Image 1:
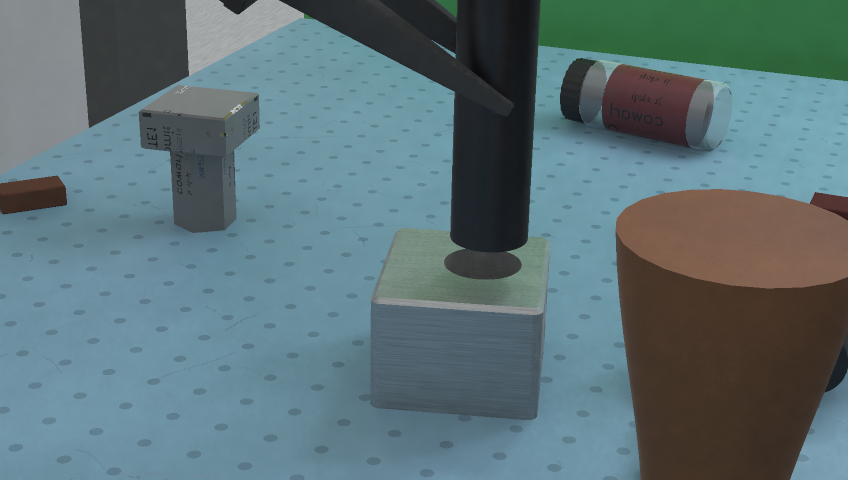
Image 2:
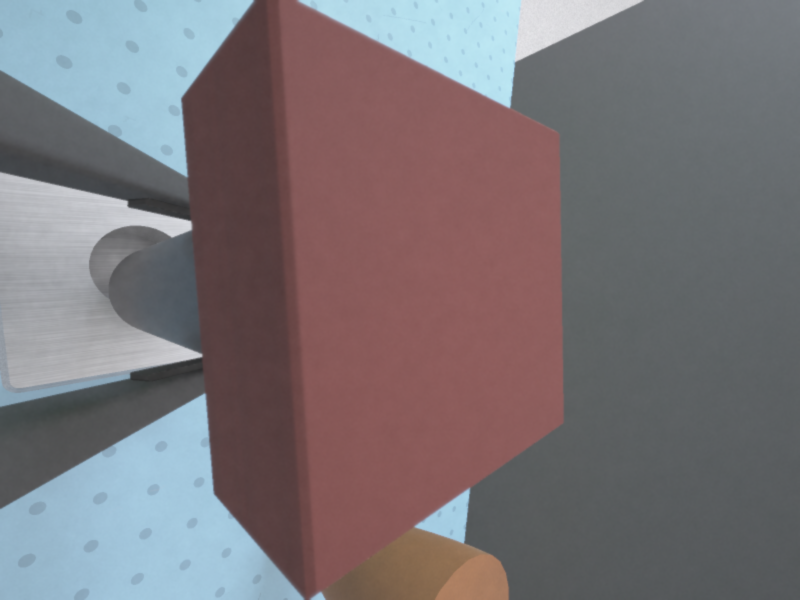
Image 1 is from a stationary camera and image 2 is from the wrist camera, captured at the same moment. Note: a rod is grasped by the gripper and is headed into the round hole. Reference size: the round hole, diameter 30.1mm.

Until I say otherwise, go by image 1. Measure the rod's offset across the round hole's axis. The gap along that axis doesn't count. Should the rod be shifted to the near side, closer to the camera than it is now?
No

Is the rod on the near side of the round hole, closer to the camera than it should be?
Yes
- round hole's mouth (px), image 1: [482, 263]
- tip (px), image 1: [488, 236]
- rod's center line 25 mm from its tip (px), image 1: [491, 174]
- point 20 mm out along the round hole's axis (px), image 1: [484, 215]
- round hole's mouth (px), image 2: [142, 267]
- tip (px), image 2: [162, 290]
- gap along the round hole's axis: 14.8 mm
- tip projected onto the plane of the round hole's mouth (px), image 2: [152, 290]
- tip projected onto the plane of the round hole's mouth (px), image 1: [487, 272]
